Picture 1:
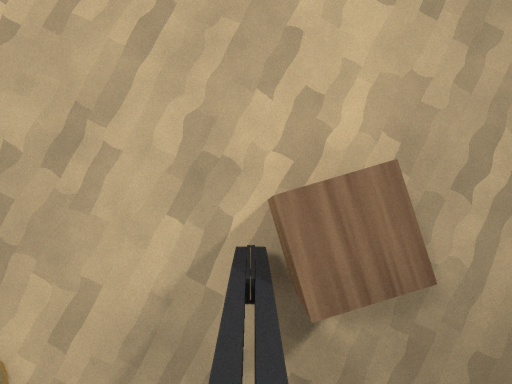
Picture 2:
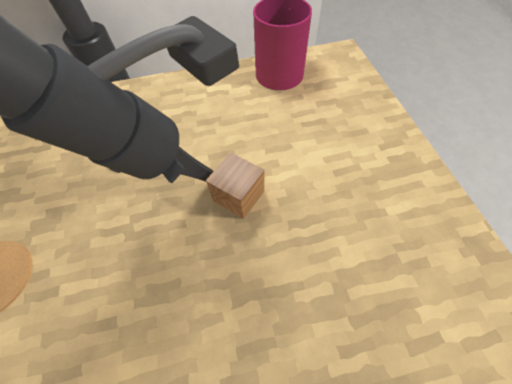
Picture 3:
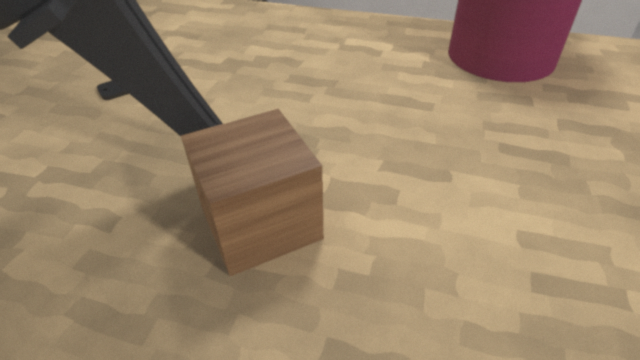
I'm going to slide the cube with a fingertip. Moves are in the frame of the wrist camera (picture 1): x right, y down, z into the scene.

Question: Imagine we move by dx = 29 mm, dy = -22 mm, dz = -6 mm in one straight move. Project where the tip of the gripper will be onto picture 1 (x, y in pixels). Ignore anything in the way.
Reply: (307, 215)

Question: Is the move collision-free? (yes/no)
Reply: no

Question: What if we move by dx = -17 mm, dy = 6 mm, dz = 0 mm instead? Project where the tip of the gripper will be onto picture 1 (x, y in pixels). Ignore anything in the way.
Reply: (219, 268)

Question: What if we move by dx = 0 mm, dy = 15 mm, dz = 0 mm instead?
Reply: (250, 285)
